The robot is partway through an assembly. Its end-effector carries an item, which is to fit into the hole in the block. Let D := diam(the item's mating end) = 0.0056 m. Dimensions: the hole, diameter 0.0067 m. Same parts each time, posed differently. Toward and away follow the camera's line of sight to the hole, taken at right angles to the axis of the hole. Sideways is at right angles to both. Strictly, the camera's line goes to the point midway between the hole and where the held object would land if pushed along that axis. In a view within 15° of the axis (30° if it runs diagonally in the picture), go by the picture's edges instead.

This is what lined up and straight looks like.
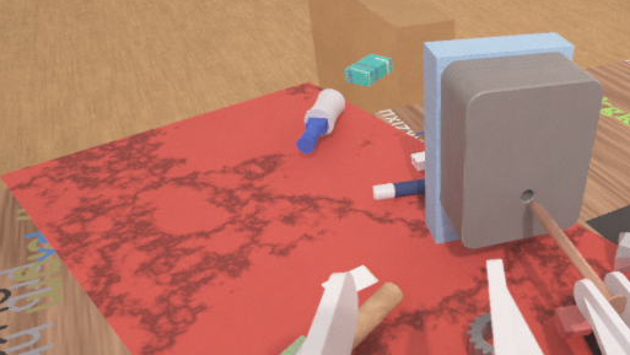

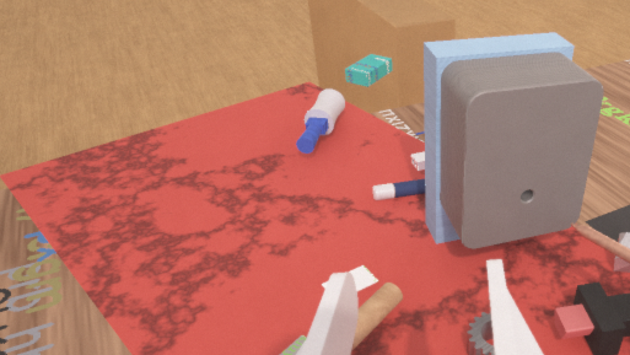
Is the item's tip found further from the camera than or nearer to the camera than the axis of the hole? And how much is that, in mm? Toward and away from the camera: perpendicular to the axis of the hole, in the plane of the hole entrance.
Further, 9.1 mm
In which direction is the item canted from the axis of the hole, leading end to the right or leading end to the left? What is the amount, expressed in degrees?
Left, 20°
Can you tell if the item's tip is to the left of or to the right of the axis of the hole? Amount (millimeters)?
Right, 8.1 mm
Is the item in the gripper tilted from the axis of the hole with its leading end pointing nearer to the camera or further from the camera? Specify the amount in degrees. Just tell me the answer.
Nearer, 16°
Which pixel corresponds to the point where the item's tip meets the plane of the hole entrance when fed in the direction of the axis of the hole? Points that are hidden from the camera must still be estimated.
x=548, y=196

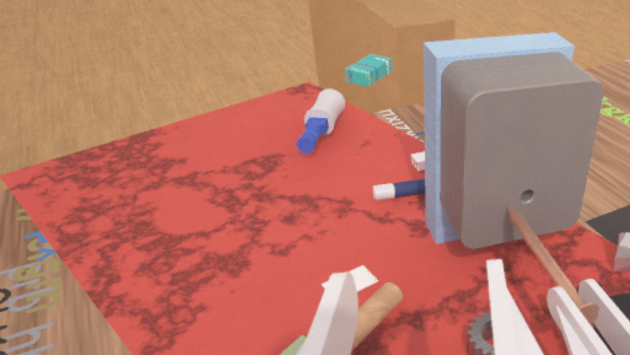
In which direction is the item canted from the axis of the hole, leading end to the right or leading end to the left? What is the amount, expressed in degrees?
0°
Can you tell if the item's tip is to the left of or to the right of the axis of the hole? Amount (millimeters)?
Left, 10.5 mm
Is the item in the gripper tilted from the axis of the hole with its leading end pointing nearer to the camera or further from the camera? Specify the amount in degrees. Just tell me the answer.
0°
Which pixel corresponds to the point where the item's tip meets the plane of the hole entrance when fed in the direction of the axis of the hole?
x=507, y=205

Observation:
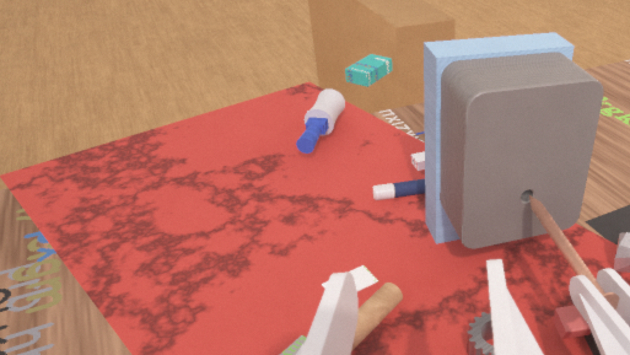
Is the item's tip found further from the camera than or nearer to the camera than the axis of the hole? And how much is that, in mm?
Nearer, 1.3 mm
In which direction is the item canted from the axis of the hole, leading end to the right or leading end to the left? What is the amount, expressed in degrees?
Right, 2°
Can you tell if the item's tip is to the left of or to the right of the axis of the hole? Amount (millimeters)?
Right, 0.9 mm
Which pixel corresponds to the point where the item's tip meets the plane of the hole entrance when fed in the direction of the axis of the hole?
x=527, y=193

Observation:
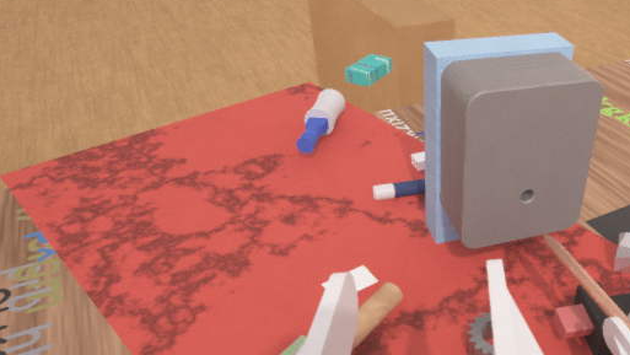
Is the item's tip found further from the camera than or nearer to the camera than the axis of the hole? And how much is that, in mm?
Further, 7.8 mm
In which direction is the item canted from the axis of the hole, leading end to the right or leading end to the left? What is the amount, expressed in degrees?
Left, 4°
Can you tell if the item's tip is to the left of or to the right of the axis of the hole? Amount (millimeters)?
Left, 4.7 mm
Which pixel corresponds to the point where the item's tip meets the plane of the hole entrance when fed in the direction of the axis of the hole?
x=526, y=211

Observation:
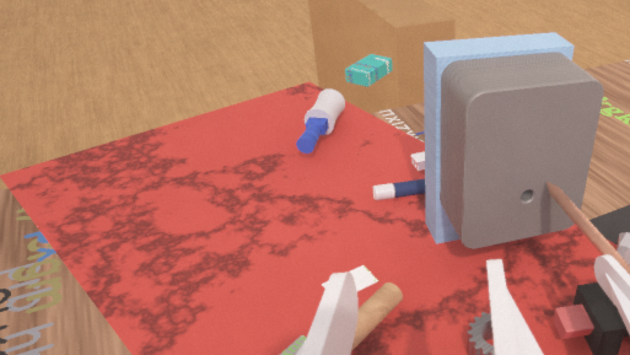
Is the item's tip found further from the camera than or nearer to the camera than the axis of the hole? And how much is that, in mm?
Nearer, 0.6 mm
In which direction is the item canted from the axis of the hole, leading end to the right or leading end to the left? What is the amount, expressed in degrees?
Left, 1°
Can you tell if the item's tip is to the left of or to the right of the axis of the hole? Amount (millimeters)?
Right, 11.6 mm
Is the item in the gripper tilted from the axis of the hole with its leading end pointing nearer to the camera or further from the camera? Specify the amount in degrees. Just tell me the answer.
Further, 1°
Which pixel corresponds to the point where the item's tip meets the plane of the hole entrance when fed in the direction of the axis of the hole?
x=545, y=180

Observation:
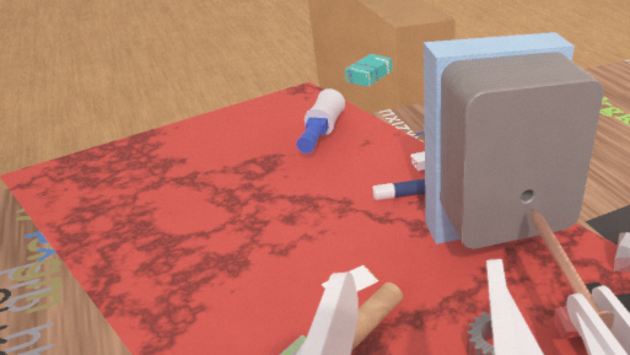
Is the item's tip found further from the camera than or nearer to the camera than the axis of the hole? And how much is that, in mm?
Further, 1.0 mm
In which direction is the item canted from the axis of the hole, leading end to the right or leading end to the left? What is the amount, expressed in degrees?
Right, 4°
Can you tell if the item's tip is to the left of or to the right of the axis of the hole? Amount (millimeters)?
Left, 2.2 mm
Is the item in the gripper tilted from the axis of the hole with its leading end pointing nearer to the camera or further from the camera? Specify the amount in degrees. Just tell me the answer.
Further, 3°
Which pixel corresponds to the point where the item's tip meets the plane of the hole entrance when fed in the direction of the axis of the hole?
x=524, y=200

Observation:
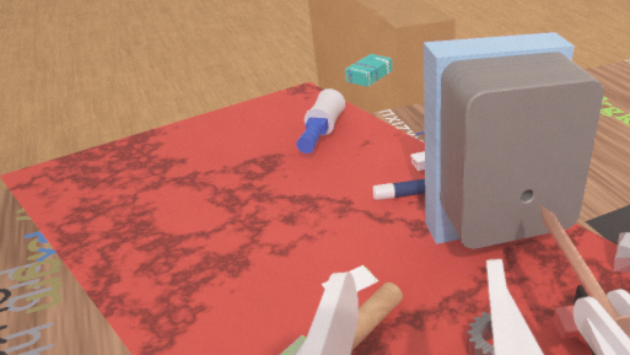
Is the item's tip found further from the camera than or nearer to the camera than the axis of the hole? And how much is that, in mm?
Nearer, 11.5 mm
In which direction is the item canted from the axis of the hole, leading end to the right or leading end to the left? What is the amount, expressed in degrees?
Right, 4°
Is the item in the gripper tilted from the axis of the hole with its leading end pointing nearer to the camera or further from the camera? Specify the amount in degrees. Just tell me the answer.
Further, 4°
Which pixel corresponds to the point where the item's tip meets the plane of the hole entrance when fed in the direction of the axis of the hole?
x=520, y=179
